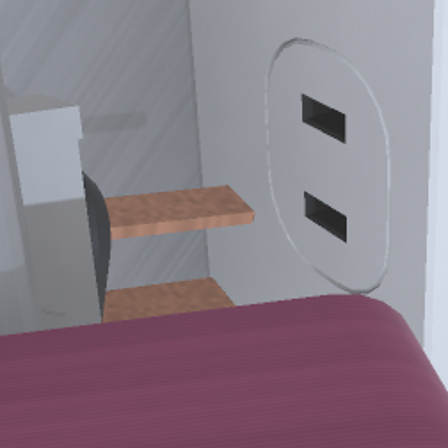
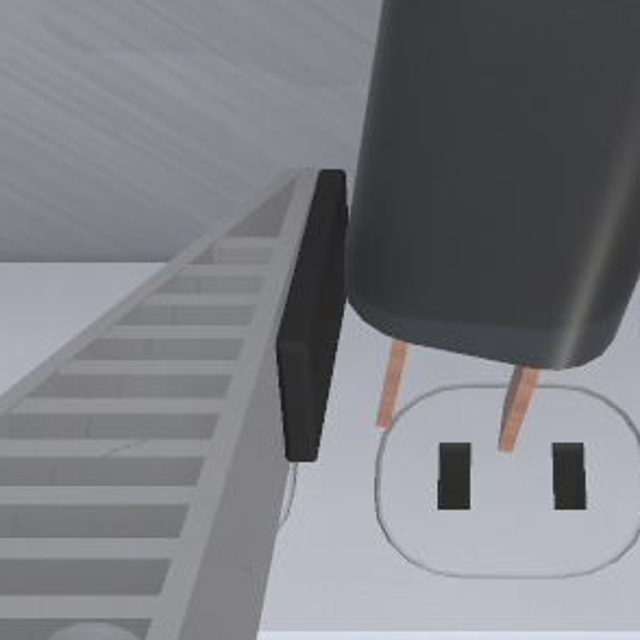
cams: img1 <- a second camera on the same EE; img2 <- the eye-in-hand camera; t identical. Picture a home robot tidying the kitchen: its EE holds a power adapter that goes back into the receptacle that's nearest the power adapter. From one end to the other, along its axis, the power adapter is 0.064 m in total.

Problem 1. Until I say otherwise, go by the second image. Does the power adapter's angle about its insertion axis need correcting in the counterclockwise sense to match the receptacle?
Yes.
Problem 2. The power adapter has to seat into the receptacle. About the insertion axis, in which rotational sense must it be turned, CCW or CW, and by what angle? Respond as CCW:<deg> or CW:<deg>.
CCW:6.8
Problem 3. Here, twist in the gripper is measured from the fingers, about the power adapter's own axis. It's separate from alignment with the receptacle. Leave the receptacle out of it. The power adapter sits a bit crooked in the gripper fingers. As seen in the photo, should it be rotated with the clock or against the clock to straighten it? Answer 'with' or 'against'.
against
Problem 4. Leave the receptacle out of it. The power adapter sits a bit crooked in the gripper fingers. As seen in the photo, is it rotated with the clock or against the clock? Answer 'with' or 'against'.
with
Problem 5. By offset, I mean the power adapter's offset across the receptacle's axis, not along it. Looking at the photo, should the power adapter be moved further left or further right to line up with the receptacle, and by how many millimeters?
Further right, 6.8 mm
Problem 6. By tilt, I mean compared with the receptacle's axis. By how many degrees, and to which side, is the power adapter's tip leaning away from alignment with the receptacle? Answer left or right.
10.5 degrees, left
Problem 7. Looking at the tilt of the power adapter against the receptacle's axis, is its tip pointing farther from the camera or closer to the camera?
Closer
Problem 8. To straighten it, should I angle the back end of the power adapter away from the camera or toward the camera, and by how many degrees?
Toward the camera, 2.9 degrees
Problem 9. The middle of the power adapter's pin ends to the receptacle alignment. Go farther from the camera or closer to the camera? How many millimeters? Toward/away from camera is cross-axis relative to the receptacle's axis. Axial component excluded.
0.0 mm
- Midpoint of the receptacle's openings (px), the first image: (324, 168)
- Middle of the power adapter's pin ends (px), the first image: (233, 251)
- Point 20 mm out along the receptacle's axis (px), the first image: (172, 217)
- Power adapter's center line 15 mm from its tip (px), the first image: (114, 265)
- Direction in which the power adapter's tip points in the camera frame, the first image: [0.95, -0.11, 0.29]
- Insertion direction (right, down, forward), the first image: [0.92, -0.29, 0.25]
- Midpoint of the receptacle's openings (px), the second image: (511, 475)
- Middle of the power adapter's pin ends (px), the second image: (447, 416)
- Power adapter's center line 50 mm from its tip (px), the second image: (547, 49)
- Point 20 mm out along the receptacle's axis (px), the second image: (513, 375)
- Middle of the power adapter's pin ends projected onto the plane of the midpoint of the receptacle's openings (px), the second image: (450, 476)
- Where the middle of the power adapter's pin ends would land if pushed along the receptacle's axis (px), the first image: (325, 220)
